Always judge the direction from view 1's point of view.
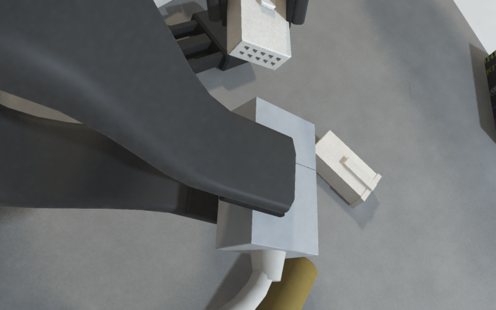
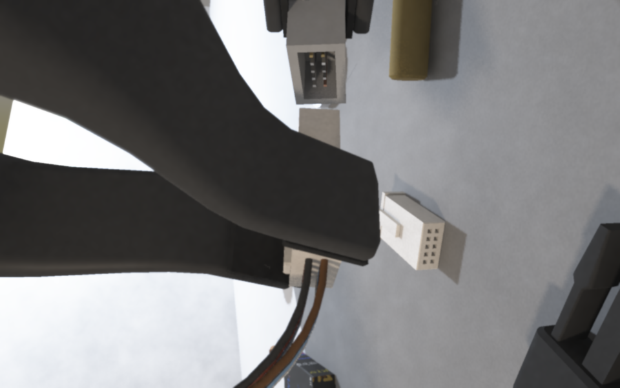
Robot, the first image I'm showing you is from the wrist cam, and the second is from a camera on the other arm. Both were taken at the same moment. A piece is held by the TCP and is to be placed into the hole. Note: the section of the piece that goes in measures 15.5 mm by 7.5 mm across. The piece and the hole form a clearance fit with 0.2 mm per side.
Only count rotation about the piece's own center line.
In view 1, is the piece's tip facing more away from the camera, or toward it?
Toward

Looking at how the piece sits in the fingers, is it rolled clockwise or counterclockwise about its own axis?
Clockwise

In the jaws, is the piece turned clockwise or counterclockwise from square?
Clockwise
